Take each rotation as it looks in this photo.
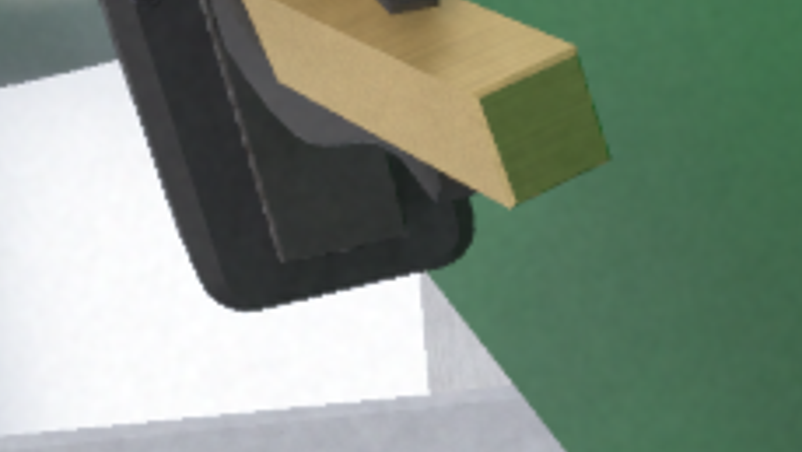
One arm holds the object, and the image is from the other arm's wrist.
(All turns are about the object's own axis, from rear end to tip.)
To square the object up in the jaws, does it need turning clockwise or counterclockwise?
clockwise
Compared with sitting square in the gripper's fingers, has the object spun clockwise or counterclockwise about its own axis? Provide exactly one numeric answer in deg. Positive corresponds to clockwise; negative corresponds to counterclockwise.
-8
